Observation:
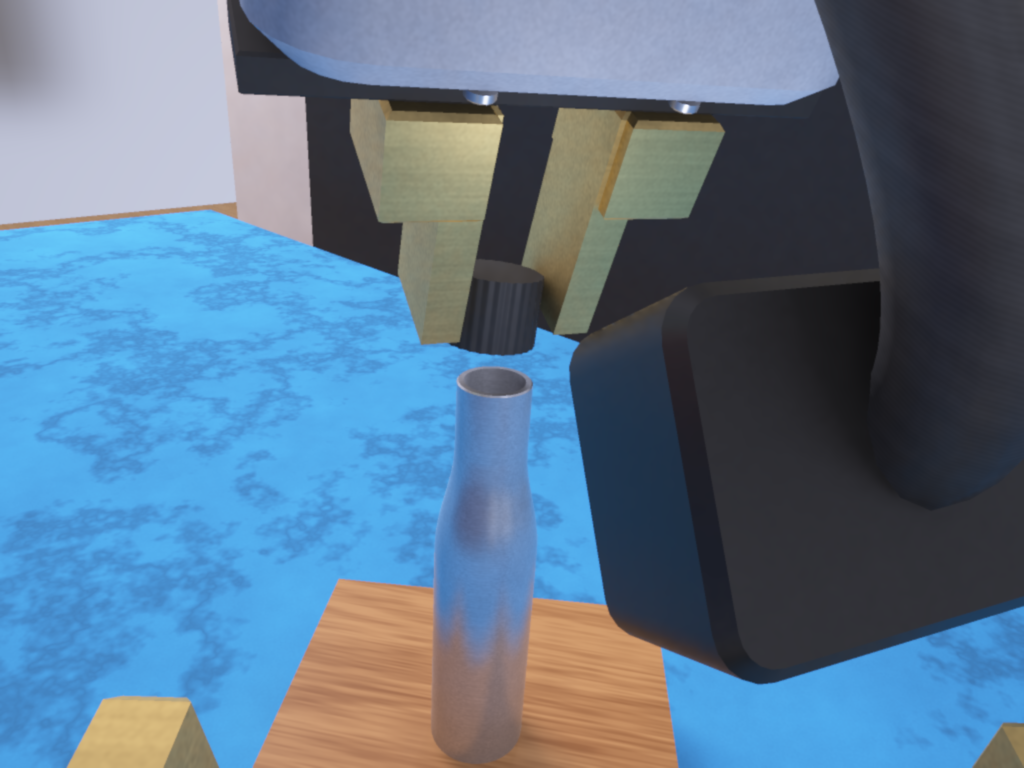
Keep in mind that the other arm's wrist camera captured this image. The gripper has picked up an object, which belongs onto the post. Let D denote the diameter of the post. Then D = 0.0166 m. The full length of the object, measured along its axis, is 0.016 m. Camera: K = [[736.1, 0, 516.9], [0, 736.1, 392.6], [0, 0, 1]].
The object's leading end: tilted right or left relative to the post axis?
left
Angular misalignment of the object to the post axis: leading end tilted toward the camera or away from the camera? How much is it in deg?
toward, 3°
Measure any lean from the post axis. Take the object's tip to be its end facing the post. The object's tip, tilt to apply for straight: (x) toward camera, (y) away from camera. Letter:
y
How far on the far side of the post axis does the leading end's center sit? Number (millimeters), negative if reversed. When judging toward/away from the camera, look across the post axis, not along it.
7.5
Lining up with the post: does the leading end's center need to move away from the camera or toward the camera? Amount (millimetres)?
toward, 7.5 mm
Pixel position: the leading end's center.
[487, 339]
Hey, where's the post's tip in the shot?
[495, 380]
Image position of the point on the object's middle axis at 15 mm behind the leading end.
[495, 273]
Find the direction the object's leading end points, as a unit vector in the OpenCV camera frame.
[-0.13, 0.92, 0.36]
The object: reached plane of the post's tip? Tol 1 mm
no
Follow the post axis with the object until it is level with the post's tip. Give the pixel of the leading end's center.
[485, 366]
